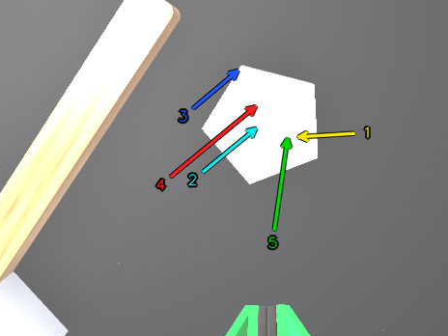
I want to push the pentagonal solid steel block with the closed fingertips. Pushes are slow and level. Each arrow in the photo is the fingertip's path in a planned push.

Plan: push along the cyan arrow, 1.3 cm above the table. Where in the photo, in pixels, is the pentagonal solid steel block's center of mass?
[264, 122]

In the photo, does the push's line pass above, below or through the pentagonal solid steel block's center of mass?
Through it

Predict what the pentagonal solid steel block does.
It slides along with almost no turn.
